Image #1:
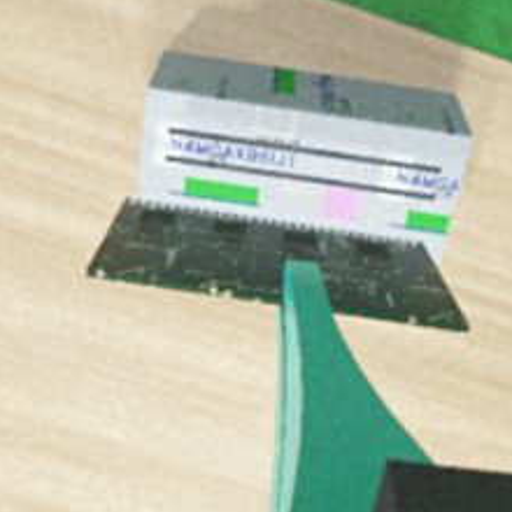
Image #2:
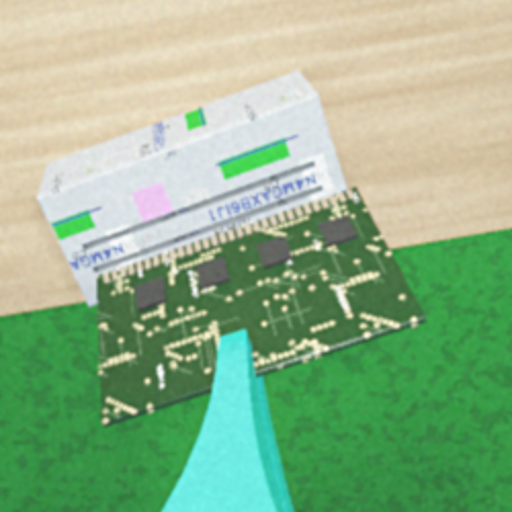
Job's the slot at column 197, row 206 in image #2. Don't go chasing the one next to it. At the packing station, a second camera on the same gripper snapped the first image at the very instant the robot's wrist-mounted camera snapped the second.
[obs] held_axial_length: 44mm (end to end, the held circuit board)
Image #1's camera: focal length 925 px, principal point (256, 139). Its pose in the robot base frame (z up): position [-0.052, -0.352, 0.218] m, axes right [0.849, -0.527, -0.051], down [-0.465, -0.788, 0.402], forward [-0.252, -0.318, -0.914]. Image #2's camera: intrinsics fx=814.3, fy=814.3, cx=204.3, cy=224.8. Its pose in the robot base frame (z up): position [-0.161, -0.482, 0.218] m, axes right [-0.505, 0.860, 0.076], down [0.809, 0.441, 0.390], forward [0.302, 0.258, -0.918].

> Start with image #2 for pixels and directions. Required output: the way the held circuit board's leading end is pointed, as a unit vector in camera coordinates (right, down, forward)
[-0.13, -0.57, 0.81]

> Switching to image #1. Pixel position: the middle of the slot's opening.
(300, 177)

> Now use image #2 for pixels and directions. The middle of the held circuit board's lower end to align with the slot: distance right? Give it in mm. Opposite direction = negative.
-5.1

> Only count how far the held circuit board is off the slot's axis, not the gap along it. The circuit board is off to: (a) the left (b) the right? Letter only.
b

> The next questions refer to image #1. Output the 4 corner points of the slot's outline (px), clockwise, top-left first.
(168, 154), (433, 193), (431, 201), (167, 162)

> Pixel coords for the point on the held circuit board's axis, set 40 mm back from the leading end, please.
(278, 292)

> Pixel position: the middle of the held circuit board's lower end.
(274, 222)

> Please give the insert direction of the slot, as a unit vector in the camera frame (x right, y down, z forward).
[0.05, -0.40, 0.91]

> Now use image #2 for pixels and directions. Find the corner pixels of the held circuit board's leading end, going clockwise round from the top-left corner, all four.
(100, 273), (351, 187), (352, 192), (102, 278)

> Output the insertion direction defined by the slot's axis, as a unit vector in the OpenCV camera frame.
[-0.08, -0.39, 0.92]

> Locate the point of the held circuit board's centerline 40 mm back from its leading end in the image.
(257, 356)

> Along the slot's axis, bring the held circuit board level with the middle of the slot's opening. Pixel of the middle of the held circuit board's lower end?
(216, 198)

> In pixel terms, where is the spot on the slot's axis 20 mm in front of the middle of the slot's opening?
(203, 238)

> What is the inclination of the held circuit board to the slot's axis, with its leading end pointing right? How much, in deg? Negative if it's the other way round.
-1

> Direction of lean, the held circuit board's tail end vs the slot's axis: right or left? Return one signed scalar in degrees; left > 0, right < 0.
-1

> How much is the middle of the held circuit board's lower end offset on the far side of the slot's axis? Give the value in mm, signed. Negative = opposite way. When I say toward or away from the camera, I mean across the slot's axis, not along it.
-1.0

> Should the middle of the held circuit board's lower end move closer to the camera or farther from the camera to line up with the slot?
farther

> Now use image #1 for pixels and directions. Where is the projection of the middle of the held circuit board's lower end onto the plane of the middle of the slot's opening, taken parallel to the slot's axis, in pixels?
(277, 175)

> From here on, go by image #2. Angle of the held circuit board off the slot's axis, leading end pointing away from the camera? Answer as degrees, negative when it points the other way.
-12

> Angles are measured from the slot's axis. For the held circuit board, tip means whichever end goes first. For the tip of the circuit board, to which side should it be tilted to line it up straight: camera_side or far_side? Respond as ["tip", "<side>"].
["tip", "far_side"]

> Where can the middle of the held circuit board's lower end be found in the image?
(225, 233)

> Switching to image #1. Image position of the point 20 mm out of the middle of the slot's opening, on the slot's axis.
(299, 219)
